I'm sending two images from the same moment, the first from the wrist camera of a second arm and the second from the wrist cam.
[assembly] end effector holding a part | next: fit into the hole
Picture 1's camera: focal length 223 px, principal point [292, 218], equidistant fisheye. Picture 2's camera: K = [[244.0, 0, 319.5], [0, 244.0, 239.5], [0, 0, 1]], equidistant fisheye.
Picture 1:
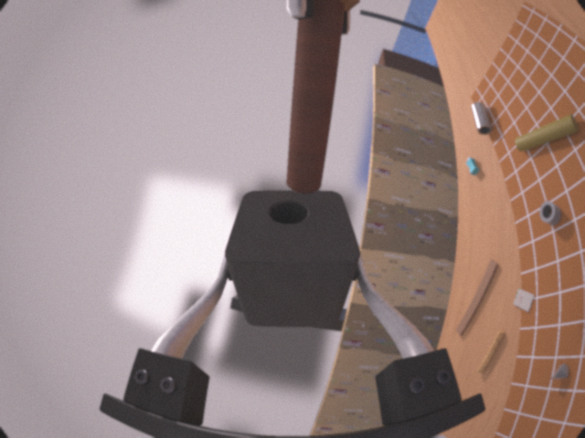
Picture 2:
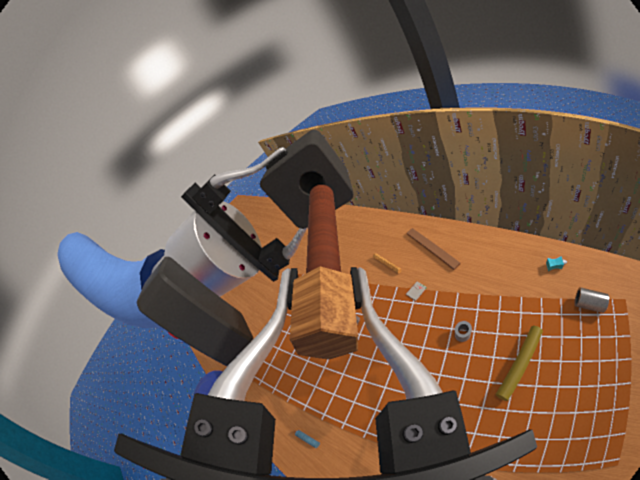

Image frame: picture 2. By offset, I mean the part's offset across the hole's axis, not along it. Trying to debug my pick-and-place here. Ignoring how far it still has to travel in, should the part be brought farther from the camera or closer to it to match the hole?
Closer
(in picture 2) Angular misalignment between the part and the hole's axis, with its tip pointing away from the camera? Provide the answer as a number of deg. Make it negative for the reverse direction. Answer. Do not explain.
-4
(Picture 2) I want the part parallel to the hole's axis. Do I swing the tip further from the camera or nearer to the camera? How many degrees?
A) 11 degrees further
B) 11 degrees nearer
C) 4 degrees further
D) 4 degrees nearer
C
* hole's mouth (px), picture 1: [288, 211]
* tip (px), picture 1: [303, 186]
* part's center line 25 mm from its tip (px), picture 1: [310, 118]
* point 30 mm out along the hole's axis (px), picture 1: [287, 131]
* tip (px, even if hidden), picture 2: [321, 194]
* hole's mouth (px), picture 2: [311, 183]
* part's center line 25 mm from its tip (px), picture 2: [322, 221]
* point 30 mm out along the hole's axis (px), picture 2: [309, 208]
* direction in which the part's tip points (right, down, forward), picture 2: [-0.01, -0.65, 0.76]
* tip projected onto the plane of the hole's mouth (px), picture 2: [321, 187]
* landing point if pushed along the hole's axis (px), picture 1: [302, 206]
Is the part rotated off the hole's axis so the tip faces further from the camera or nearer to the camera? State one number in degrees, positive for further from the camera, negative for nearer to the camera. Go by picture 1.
2
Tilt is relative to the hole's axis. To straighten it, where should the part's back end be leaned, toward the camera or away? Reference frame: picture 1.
It should be leaned away from the camera.
